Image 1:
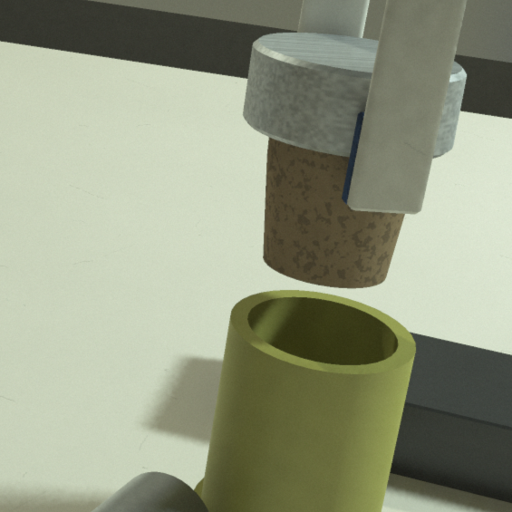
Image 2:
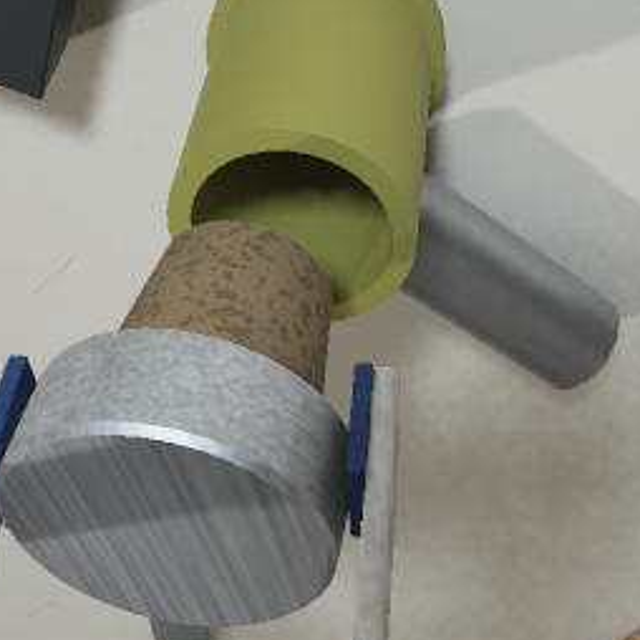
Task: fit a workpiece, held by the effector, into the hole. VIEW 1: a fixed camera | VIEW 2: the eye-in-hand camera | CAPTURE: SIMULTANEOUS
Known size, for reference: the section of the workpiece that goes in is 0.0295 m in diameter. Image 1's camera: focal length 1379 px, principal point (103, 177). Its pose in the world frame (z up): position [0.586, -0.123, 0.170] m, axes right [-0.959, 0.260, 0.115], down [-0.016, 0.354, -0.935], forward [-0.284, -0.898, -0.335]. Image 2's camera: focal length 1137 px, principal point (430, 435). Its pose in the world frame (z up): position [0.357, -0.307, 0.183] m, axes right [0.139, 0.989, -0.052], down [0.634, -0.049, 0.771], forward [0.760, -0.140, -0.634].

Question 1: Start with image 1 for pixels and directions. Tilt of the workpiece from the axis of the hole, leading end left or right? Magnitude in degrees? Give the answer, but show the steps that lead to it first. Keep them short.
Leading end at (324, 265)
30 mm back along its center line: (347, 122)
If it were straight, that would be at (350, 125)
The difference has a component of 2.8 px left
At about 5.18 px/mm, that's 2.8 / 5.18 = 0.5 mm
Its tail end leans asin(0.5 / 30) = 1° that way, so its leading end points right
So: right, 1 degree

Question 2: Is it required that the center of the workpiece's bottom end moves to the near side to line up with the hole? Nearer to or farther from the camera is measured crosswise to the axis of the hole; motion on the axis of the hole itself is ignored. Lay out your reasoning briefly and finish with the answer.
Image 1: leading end at (324, 265), hole at (322, 329)
Image 2: leading end at (246, 288), hole at (292, 234)
Let g be the gap along the axis, d the offset away from image 1's camera, and s the offset to the right in image 1
s ≈ -2.0 mm
In image 1 it looks 12.6 mm out along the axis: 0.91 g + 0.41 d = 12.6
In image 2 it looks -4.9 mm across the axis (right is positive): -0.99 d + 0.11 s = -4.9
Solving: g = 11.7 mm, d = 4.7 mm
So: yes

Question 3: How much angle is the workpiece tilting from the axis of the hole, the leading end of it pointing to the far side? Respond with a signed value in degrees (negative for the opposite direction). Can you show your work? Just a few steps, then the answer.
If it were straight, the workpiece would be seen about 68° from end-on
It's seen about 72° from end-on
Its tail end leans 72 - 68 = 4° to the far side, so its leading end points to the near side
So: -4
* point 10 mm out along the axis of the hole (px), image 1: (330, 284)
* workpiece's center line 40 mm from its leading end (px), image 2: (174, 514)
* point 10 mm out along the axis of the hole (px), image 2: (283, 280)
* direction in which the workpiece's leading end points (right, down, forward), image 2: [0.12, -0.76, 0.63]
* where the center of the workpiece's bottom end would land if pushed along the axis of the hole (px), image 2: (258, 234)
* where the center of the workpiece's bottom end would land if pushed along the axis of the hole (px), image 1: (314, 318)

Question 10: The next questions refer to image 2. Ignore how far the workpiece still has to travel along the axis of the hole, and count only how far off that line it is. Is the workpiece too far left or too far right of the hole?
left

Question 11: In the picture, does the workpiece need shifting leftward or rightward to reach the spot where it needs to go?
It needs shifting rightward.
